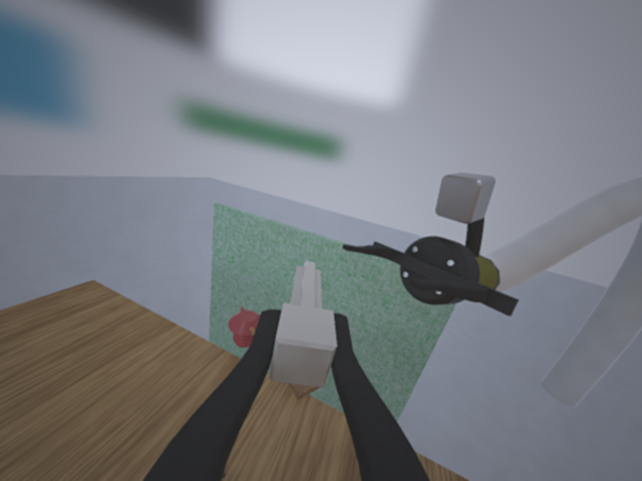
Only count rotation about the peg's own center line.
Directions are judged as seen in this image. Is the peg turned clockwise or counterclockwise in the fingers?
Clockwise
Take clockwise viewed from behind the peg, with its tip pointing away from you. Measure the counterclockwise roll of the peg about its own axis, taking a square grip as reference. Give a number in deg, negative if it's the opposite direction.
-7
